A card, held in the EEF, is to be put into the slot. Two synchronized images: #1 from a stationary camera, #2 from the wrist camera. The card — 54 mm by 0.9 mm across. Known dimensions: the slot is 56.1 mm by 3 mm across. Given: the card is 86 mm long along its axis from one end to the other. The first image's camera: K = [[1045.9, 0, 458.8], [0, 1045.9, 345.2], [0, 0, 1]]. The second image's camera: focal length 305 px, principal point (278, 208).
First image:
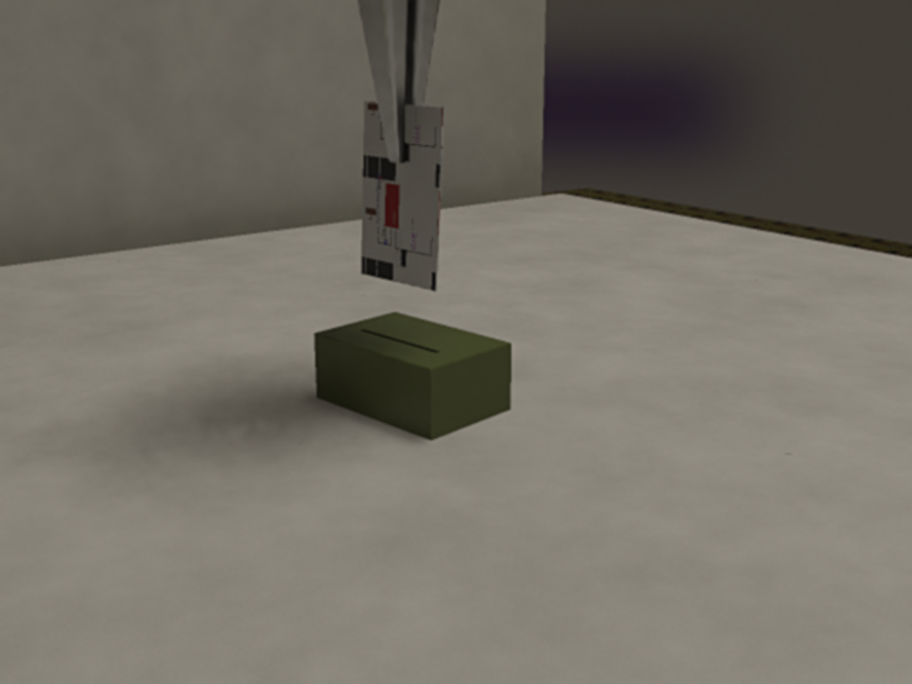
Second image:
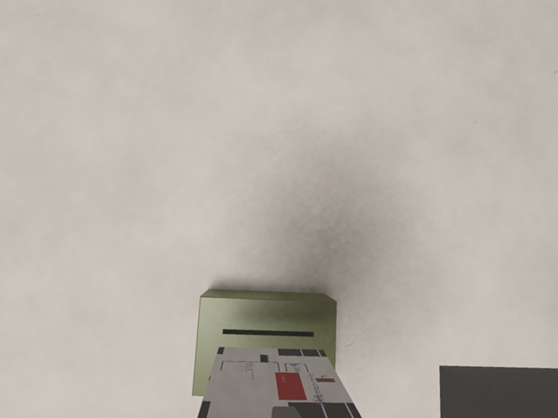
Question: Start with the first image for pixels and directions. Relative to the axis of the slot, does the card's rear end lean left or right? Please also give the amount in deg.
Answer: right, 3 deg
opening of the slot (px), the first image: (398, 340)
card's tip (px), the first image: (397, 282)
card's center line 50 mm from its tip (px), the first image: (400, 180)
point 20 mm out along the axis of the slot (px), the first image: (397, 302)
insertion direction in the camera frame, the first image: [0.00, 0.95, 0.30]
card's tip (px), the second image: (271, 349)
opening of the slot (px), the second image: (268, 333)
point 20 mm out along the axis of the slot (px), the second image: (270, 342)
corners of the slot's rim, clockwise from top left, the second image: (222, 328), (314, 331), (313, 336), (222, 334)
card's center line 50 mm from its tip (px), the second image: (279, 404)
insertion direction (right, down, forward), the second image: [-0.08, 0.13, 0.99]
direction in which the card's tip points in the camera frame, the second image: [-0.08, 0.07, 0.99]
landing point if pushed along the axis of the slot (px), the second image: (268, 333)
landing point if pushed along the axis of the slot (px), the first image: (398, 340)
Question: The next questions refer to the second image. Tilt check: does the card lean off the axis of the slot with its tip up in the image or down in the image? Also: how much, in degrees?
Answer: up, 4 deg
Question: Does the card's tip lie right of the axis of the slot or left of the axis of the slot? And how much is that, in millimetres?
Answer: 0.0 mm
